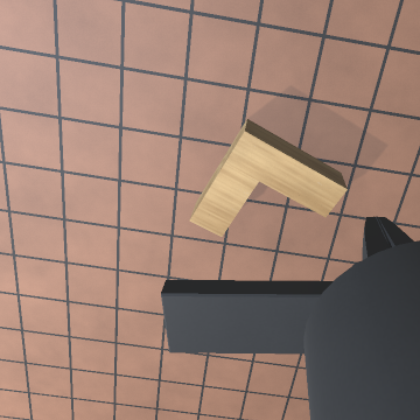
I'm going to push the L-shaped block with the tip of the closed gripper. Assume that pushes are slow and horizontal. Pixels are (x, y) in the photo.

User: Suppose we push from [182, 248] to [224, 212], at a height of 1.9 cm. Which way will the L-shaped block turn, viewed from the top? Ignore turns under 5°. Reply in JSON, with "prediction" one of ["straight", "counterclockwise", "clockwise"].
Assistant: {"prediction": "straight"}
